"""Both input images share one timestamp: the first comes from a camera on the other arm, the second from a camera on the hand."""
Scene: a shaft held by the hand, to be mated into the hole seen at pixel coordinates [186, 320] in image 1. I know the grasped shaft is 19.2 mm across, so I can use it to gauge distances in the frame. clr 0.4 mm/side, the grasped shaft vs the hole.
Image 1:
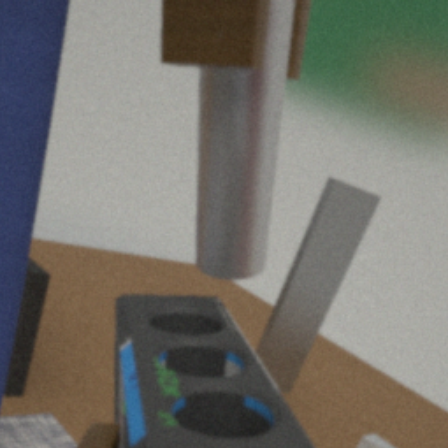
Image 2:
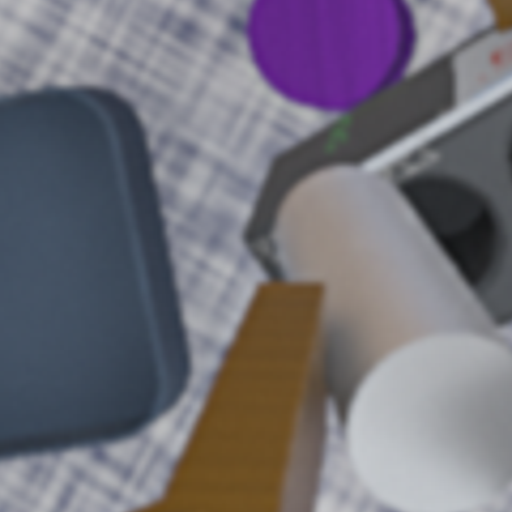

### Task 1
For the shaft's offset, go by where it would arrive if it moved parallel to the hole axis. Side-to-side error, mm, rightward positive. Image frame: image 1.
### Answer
10.6 mm
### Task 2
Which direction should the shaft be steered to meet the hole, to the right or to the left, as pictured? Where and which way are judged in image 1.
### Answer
It should be steered to the left.
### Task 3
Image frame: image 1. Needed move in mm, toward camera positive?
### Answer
9.2 mm
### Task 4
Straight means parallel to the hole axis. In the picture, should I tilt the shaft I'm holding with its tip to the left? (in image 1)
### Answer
Yes
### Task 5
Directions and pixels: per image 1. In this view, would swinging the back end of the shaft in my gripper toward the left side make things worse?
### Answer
Yes
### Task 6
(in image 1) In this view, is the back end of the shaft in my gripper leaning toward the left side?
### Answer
Yes
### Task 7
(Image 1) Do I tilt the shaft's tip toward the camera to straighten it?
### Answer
Yes.
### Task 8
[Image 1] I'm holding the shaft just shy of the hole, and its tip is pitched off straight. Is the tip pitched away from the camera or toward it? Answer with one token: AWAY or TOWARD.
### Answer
AWAY
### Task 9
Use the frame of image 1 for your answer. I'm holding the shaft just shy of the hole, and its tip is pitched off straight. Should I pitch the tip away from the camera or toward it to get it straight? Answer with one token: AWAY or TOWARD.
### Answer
TOWARD
